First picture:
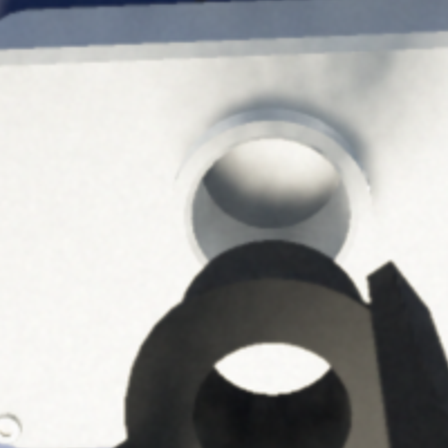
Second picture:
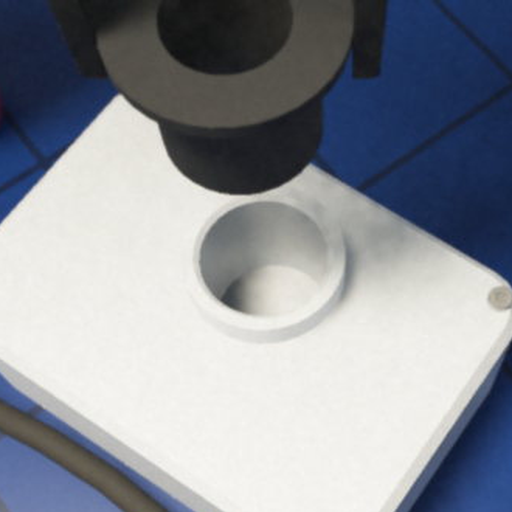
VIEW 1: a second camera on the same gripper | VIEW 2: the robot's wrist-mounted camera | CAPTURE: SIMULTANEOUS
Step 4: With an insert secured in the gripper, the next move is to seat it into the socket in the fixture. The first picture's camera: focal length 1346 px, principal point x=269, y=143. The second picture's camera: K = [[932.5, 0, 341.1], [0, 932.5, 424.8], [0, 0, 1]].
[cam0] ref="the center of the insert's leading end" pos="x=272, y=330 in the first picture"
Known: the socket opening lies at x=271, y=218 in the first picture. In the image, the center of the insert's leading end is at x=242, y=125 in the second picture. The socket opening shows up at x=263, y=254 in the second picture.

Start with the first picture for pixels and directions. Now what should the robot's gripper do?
It's lined up and straight, so guide it straight in.
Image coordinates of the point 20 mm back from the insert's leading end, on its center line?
x=272, y=413
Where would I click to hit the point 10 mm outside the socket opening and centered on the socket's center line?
x=271, y=244
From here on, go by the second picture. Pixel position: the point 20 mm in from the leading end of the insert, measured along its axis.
x=225, y=22
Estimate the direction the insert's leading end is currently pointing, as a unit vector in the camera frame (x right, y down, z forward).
[0.00, 0.32, 0.95]
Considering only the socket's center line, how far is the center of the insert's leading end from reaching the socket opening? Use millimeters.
37.5 mm
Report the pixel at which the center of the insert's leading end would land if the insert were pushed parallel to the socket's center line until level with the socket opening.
x=263, y=254
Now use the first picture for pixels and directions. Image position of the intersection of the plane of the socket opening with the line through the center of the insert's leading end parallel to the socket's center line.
x=271, y=218
